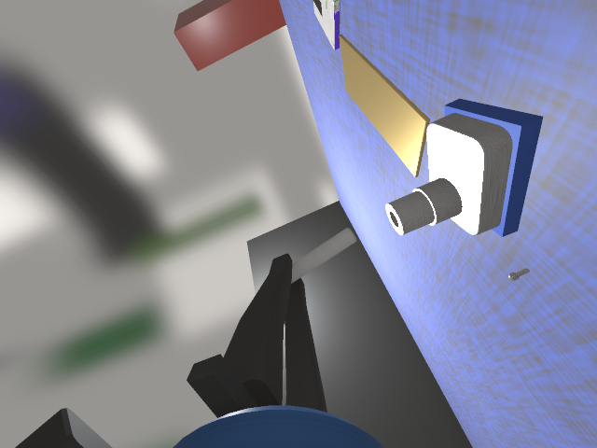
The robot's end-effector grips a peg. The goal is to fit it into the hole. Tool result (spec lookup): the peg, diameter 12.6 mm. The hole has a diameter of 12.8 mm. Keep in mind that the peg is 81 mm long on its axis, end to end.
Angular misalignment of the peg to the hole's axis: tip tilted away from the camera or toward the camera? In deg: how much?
5° toward

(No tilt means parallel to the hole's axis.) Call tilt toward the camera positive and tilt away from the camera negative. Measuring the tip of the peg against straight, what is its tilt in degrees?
+5°

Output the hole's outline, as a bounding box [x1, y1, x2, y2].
[389, 211, 398, 227]

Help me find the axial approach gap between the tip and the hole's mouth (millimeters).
32.3

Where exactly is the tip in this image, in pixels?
(353, 233)

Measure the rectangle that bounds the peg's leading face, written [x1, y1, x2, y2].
[349, 228, 356, 238]

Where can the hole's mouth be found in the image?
(394, 219)

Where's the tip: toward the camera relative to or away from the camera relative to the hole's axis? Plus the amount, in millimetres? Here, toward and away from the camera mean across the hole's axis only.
Can't tell exactly from this view: somewhere between 9.0 mm toward and 3.0 mm away. I'd look again from closer, or from another side.

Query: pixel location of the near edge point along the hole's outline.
(396, 218)

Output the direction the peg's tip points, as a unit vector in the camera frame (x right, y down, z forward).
[0.81, -0.56, -0.15]

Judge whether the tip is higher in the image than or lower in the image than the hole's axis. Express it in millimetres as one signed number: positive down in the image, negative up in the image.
-2.4

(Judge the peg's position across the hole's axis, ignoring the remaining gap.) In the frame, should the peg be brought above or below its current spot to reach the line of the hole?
Below

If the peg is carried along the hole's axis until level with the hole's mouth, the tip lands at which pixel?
(393, 216)
